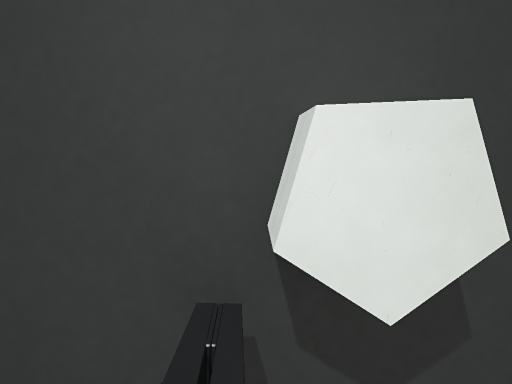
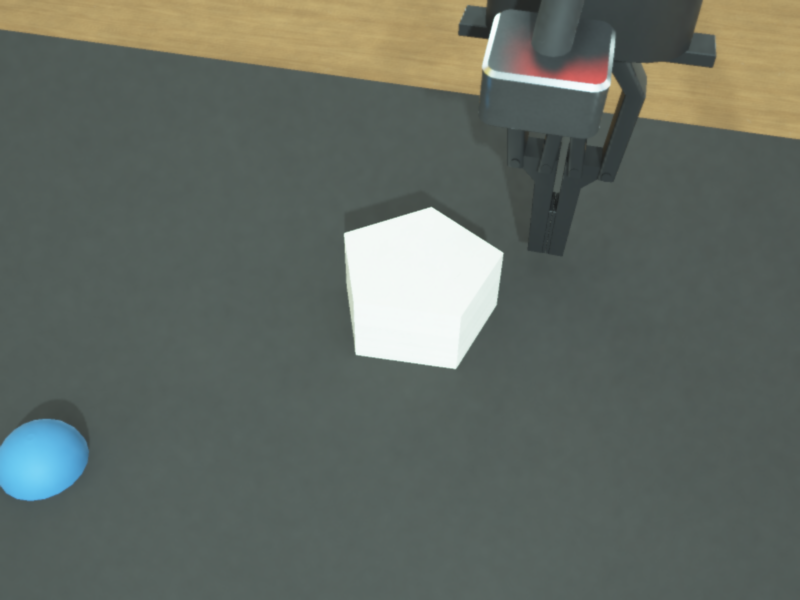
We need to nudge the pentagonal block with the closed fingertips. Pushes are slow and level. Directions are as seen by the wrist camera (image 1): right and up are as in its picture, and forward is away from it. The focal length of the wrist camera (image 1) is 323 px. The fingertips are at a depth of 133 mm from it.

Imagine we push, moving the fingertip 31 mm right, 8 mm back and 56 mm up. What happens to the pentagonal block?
It slides, and turns clockwise by about 30° (seen from above).

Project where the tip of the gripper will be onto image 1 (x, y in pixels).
[296, 186]
